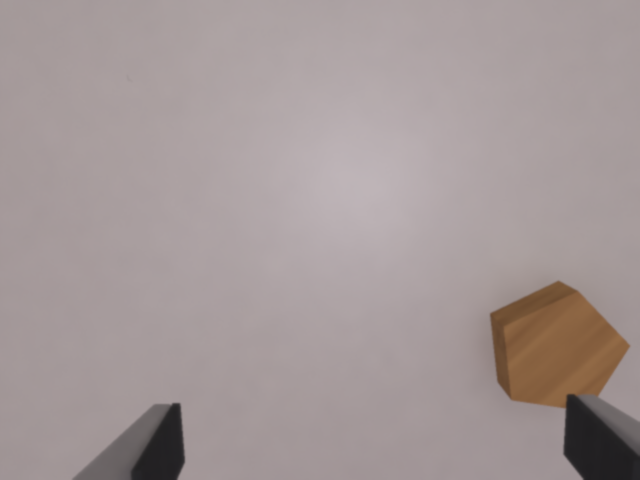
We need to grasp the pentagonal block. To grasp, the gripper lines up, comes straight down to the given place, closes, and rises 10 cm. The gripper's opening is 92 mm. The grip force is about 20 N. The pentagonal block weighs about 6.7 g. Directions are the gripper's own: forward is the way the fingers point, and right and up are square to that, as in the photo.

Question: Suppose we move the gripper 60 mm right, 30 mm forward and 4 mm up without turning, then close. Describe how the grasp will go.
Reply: It's held firmly, and lifts cleanly.
